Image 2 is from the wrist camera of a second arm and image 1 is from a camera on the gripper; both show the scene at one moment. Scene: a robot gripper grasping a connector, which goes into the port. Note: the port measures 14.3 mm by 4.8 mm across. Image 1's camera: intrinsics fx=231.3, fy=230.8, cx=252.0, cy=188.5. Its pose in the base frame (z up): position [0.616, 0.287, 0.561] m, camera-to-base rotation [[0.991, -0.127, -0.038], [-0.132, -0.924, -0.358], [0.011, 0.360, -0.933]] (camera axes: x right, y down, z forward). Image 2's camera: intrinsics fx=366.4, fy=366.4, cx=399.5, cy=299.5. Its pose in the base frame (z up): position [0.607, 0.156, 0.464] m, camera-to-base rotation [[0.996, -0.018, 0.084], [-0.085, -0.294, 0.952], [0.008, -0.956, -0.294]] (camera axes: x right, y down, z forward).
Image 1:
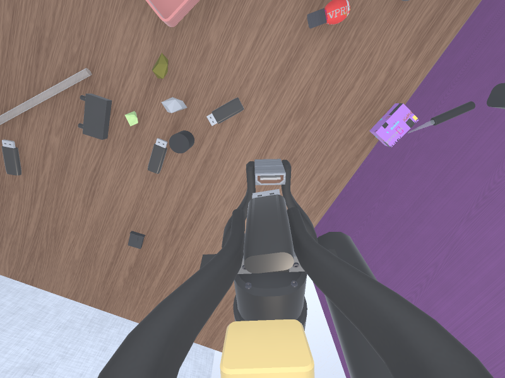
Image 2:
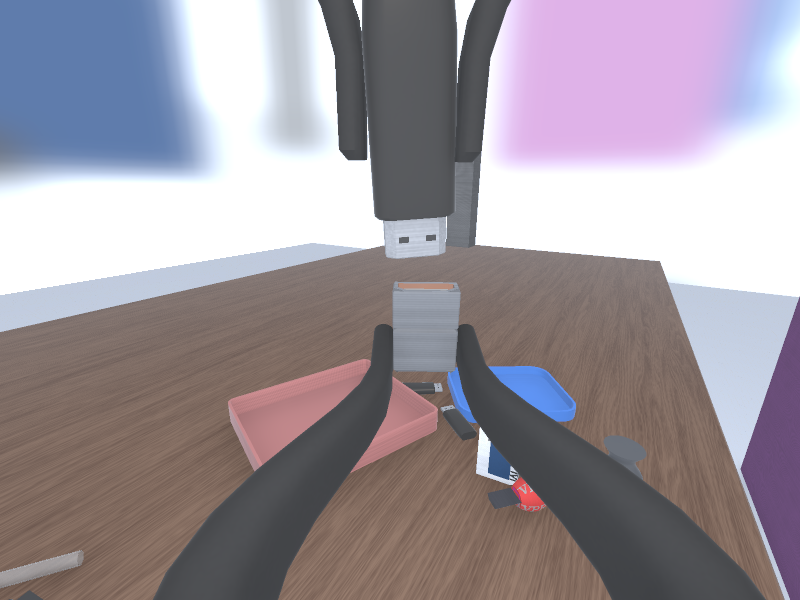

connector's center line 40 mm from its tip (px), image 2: (410, 52)
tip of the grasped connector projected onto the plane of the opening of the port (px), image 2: (415, 292)
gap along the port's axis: 10 mm
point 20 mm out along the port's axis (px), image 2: (428, 206)
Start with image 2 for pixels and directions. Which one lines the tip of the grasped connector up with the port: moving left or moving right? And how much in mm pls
right, 3 mm
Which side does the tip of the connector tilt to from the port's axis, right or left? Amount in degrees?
right, 2.8°
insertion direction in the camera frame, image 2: [0.00, 0.92, 0.39]
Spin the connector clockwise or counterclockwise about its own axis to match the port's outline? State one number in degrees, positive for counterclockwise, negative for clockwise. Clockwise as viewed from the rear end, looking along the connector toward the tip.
-10.2
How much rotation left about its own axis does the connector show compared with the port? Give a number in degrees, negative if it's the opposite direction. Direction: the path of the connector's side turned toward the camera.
-10.2
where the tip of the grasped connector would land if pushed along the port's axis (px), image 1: (265, 186)
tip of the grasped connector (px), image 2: (416, 254)
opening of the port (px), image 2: (426, 286)
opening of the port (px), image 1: (270, 179)
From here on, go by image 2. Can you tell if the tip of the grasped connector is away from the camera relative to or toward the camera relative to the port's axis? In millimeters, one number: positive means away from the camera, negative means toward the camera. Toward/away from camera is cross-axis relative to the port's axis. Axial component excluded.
-4
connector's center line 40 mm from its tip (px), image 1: (268, 245)
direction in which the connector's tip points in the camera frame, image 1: [0.04, -0.45, 0.89]
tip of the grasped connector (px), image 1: (266, 194)
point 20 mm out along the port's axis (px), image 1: (273, 196)
